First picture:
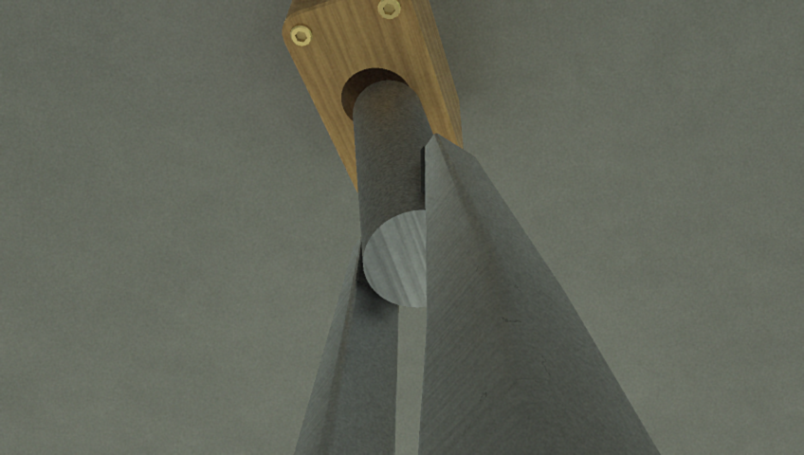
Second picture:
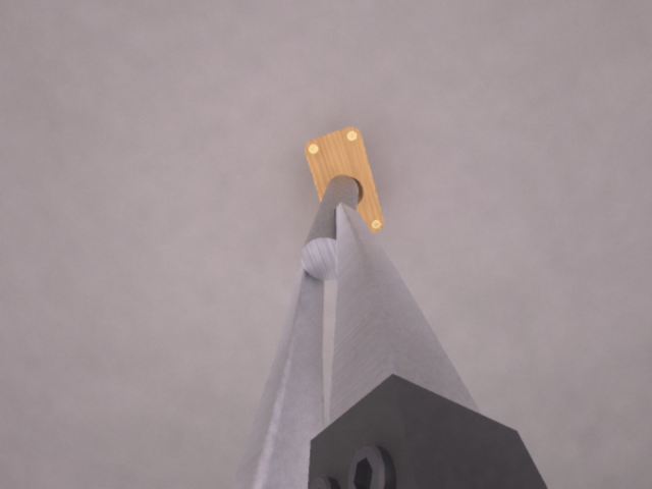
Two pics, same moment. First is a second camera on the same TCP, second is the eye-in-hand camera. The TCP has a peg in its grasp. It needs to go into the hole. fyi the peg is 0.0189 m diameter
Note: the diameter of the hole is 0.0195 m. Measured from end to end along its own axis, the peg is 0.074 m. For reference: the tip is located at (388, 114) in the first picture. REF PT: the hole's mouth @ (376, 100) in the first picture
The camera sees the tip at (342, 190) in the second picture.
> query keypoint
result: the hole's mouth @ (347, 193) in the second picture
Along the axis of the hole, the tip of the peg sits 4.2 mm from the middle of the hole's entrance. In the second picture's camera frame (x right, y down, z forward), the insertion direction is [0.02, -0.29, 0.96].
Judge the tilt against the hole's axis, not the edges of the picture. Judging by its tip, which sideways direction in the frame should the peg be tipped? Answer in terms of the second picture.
Left
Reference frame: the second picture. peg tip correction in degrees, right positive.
-6.5
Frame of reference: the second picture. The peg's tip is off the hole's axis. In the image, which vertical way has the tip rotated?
Up
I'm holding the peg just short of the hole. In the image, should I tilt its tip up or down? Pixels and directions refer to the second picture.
Down
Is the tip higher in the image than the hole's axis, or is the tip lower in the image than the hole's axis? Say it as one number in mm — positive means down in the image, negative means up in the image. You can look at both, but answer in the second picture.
-2
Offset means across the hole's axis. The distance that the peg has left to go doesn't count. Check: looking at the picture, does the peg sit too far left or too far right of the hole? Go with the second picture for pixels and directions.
Too far left
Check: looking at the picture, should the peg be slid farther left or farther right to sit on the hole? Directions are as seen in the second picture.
Farther right
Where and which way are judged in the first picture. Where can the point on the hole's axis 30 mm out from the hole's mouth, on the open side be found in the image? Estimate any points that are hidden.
(370, 167)
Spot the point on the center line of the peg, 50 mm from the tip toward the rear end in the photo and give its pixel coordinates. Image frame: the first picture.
(406, 196)
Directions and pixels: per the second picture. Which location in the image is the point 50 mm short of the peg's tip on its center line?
(333, 229)
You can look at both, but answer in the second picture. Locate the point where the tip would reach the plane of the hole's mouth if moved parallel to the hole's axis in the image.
(342, 189)
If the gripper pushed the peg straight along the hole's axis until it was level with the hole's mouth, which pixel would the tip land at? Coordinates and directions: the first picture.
(388, 106)
